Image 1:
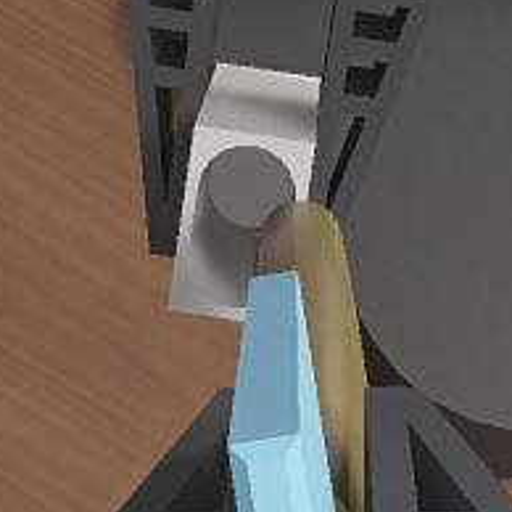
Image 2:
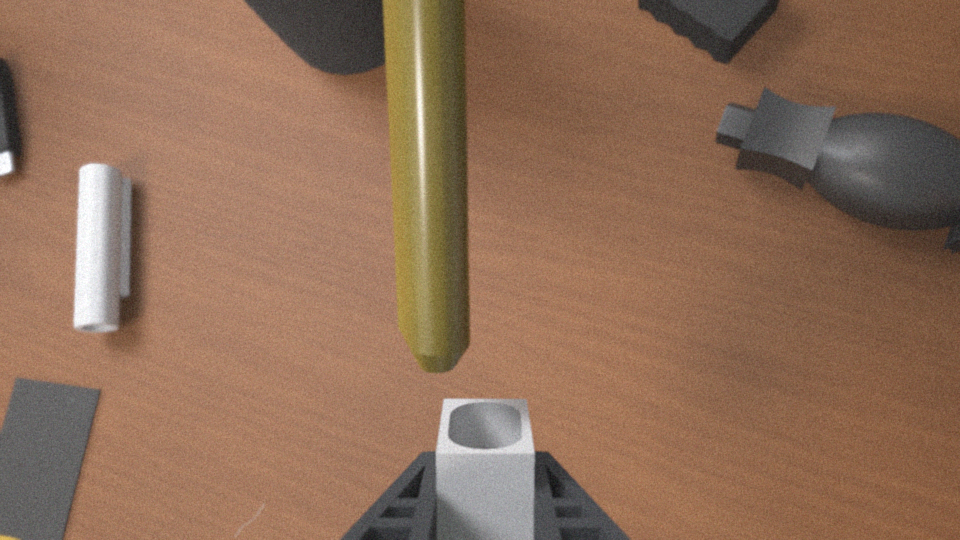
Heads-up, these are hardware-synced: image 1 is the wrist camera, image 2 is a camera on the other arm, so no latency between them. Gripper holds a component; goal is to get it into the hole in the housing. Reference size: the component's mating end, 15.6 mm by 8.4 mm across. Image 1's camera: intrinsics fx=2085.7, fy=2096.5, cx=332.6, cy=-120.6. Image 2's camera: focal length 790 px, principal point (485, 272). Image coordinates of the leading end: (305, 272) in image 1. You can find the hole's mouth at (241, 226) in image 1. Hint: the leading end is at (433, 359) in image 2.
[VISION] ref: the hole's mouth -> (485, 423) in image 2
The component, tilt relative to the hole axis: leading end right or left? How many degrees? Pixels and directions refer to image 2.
1 degree right

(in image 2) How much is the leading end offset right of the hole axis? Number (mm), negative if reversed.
-7

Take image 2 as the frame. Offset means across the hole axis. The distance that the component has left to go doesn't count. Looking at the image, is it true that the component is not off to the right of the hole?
Yes

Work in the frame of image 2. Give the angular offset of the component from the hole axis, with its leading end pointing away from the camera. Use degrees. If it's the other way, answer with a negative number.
7

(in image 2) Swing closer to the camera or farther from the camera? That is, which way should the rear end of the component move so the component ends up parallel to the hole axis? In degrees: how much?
7 degrees farther

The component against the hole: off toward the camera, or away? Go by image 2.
away

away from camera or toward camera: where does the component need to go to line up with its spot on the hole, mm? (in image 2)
toward camera, 1 mm

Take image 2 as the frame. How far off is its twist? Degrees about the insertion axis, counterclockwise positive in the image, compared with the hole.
+18

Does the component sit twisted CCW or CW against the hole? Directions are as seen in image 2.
It sits twisted 18° CCW.
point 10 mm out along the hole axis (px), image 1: (236, 251)
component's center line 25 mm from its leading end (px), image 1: (307, 312)
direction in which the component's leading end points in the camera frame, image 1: [-0.02, 0.04, 1.00]
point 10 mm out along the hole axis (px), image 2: (485, 357)
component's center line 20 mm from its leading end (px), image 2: (429, 224)
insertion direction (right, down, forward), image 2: [0.00, 0.98, 0.20]
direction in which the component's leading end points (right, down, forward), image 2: [0.01, 0.95, 0.32]
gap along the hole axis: 9 mm
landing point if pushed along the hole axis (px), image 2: (434, 420)
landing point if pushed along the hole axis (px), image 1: (307, 248)
